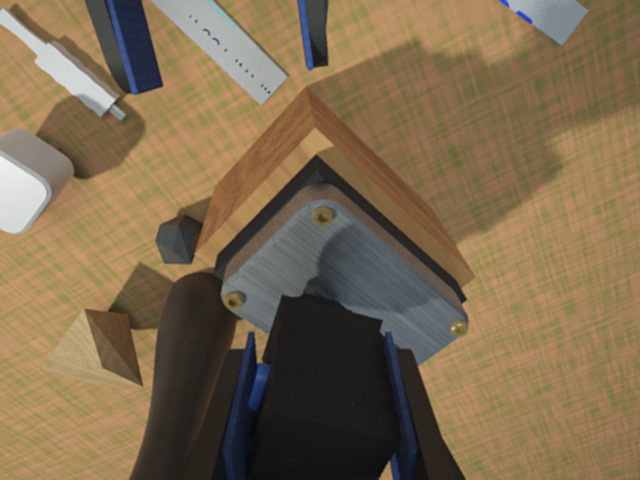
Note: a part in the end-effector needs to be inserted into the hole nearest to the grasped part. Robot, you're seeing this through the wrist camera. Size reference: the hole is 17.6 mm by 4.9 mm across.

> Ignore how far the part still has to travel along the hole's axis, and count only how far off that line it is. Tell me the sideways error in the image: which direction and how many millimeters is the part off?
Left, 1.6 mm

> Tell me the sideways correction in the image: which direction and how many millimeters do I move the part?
Right, 1.6 mm

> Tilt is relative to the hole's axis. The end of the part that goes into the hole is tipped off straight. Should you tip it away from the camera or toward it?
toward

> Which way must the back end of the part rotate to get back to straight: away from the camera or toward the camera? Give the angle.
Away from the camera, 5°

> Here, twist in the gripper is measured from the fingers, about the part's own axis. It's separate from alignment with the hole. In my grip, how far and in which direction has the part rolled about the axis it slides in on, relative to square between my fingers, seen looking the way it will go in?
17° clockwise

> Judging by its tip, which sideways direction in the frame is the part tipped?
Right

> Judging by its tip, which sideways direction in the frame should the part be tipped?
Left

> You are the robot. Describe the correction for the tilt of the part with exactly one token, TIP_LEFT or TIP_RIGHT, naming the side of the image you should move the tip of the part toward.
TIP_LEFT

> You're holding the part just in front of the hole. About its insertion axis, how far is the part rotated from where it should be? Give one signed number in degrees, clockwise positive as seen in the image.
-27°

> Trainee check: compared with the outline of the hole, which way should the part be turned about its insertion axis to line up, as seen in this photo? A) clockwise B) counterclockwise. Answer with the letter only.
A

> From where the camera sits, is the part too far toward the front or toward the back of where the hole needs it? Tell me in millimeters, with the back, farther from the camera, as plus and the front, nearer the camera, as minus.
-1.6 mm

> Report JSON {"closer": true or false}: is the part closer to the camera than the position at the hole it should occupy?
{"closer": true}

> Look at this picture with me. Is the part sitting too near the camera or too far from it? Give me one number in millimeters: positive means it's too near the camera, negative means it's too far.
+1.6 mm
